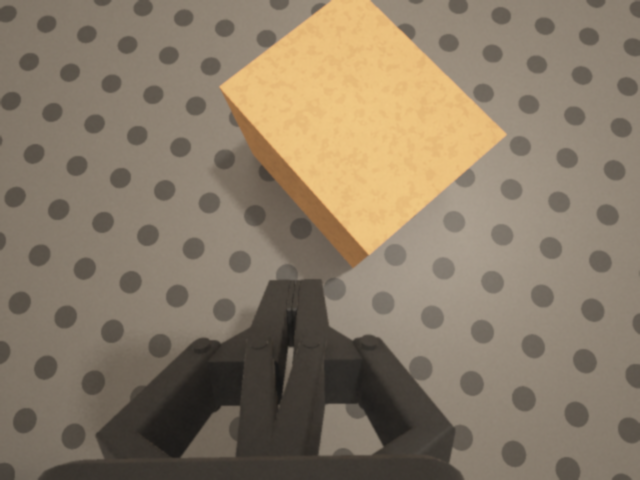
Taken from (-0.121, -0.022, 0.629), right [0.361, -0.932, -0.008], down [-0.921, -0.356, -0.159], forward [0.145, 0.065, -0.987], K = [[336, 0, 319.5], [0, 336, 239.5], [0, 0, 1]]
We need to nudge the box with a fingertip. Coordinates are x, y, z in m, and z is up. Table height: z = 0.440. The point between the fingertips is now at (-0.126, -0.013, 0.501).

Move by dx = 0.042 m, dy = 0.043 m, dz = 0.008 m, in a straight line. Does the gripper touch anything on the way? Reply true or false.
false

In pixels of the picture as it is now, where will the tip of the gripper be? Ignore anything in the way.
(231, 151)

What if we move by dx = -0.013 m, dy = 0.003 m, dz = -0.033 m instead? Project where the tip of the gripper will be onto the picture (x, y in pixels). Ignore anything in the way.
(285, 319)

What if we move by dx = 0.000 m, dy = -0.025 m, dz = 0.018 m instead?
(365, 327)

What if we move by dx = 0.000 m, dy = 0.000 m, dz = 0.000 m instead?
(296, 297)

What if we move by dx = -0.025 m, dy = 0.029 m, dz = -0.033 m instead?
(223, 324)
